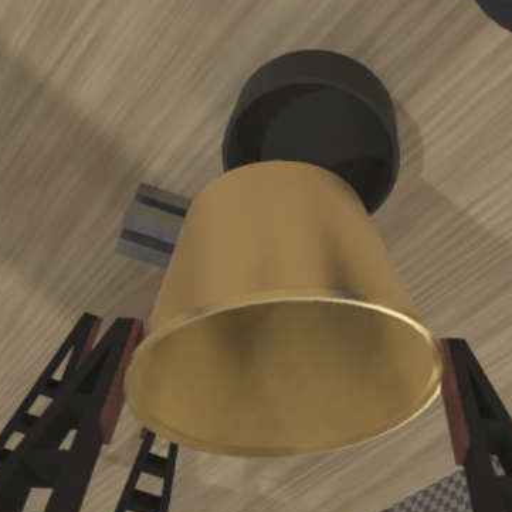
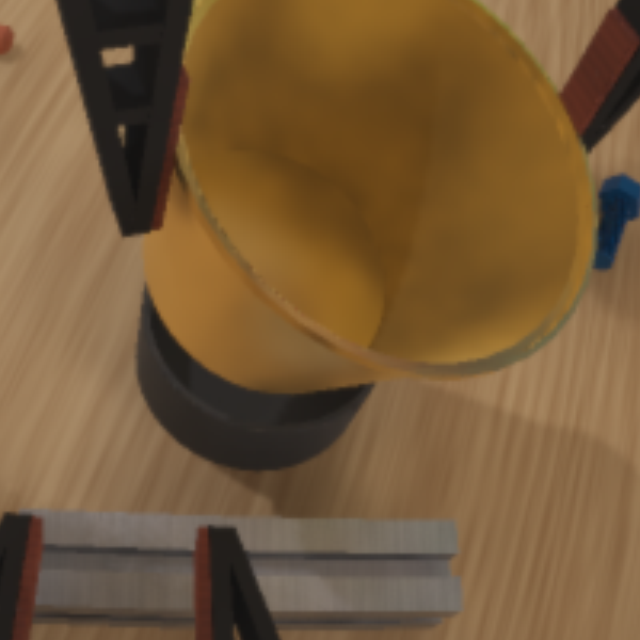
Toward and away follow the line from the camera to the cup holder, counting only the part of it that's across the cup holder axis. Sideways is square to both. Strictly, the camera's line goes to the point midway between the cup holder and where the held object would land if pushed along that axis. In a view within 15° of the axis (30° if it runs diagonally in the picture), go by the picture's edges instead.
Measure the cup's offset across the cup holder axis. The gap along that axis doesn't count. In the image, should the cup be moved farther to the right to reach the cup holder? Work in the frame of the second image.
Yes
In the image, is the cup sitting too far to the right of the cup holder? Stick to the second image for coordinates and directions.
No
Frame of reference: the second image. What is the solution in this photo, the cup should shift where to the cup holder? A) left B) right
B
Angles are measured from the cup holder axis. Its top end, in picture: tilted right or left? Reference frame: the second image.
right
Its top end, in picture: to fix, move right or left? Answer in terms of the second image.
left
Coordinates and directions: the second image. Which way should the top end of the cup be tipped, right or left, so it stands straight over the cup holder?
It should be tipped left.
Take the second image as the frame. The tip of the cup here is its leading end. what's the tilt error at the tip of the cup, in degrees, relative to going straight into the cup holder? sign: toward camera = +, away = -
-4°
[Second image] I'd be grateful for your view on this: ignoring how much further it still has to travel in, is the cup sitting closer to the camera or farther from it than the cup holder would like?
closer
